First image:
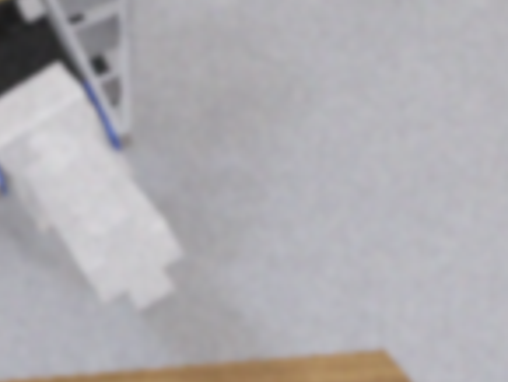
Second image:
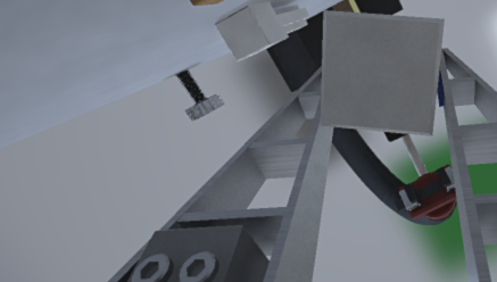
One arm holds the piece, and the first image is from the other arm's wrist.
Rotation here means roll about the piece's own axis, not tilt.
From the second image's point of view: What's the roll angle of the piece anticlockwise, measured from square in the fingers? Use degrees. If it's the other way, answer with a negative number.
-10
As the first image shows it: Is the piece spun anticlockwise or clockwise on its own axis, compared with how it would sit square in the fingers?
anticlockwise
